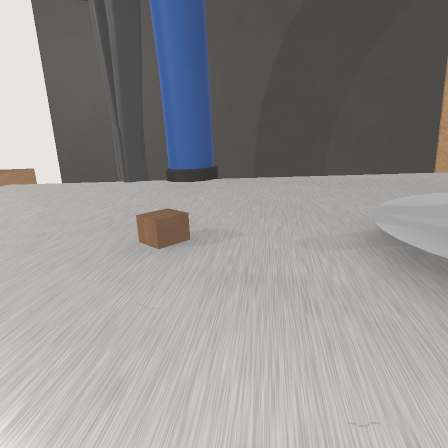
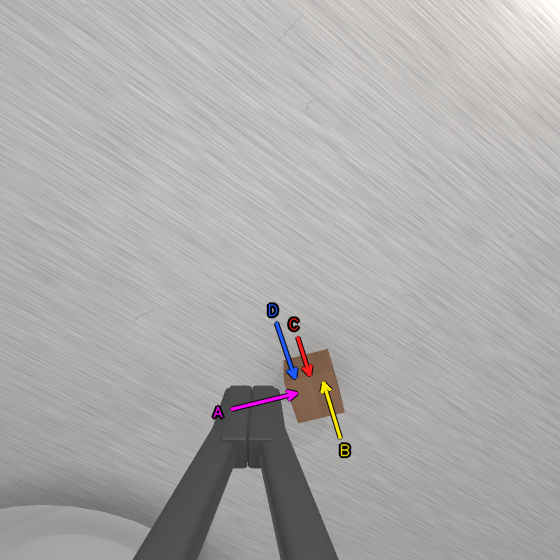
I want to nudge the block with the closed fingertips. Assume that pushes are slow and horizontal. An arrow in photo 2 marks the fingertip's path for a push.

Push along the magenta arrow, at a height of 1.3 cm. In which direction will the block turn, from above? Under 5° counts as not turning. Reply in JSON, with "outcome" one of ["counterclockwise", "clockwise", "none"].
{"outcome": "none"}
